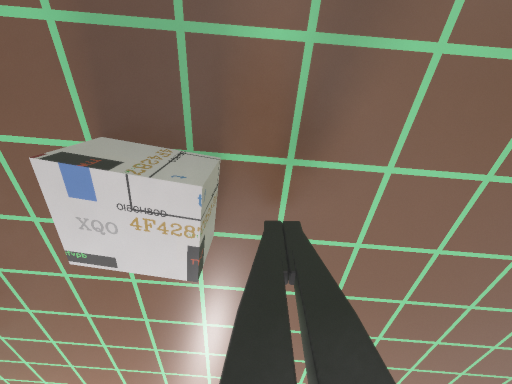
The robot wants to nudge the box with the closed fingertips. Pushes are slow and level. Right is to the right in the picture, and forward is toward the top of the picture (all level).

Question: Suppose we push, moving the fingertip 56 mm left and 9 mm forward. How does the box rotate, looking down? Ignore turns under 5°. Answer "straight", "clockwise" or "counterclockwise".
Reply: straight

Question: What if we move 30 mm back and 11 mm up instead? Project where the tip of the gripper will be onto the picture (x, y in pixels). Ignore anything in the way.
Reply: (280, 283)
